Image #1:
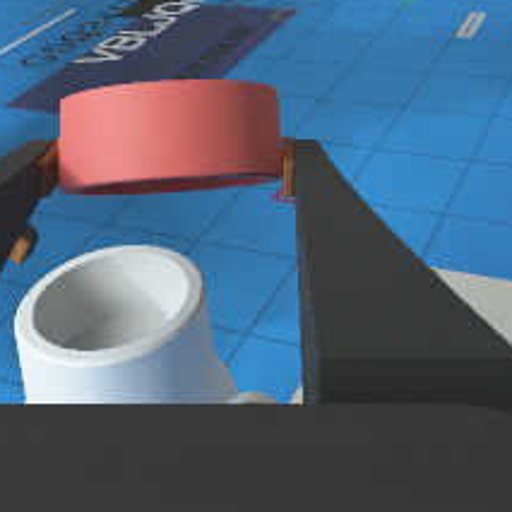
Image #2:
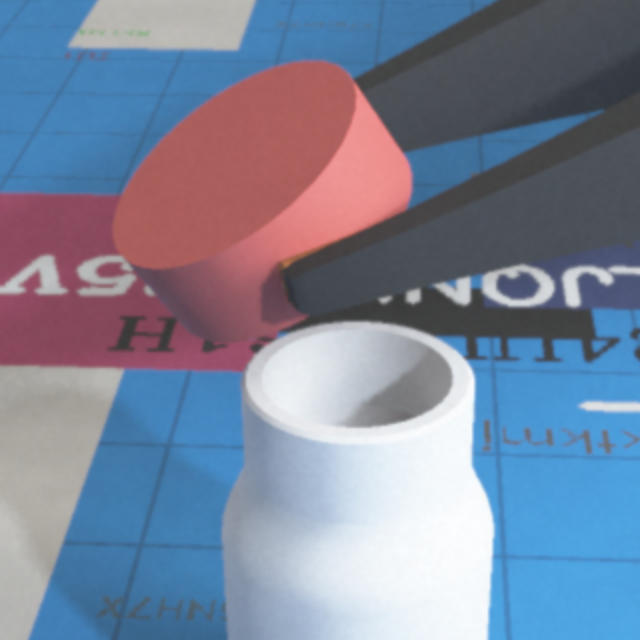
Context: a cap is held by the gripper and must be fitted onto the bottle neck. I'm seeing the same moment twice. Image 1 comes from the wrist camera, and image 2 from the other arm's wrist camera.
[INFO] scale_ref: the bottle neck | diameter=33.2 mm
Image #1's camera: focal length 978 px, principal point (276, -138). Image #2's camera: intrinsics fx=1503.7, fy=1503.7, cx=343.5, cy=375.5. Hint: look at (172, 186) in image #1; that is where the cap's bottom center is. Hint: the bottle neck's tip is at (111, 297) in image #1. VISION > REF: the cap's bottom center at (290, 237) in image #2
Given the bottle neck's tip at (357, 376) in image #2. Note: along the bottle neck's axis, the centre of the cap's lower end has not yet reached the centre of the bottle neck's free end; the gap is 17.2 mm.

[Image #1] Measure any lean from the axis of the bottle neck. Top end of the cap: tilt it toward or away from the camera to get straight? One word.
toward
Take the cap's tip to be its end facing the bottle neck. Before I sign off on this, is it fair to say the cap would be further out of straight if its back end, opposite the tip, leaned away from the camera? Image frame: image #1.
Yes
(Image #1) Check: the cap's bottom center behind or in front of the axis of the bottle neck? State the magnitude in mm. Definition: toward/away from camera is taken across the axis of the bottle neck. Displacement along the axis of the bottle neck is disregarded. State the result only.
2.6 mm behind
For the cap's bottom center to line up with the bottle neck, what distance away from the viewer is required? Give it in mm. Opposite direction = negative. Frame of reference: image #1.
-2.6
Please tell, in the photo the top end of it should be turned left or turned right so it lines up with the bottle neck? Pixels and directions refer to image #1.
left
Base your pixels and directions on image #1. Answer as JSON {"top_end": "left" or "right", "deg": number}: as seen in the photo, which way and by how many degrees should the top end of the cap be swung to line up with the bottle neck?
{"top_end": "left", "deg": 7.3}
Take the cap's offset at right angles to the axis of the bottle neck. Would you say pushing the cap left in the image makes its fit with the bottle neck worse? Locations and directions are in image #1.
No
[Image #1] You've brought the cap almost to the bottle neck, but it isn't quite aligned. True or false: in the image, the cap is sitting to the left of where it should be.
False
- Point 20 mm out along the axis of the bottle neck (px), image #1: (95, 193)
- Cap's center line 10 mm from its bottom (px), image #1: (171, 127)
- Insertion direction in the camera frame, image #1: [0.10, 0.98, 0.19]
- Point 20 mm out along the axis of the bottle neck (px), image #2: (357, 249)
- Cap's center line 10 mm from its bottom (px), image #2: (252, 187)
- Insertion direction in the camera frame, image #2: [0.00, 0.86, 0.51]
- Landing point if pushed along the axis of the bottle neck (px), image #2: (292, 342)
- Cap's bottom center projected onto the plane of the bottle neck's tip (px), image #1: (184, 273)
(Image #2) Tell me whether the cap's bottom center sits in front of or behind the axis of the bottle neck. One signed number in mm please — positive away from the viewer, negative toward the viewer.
+9.7
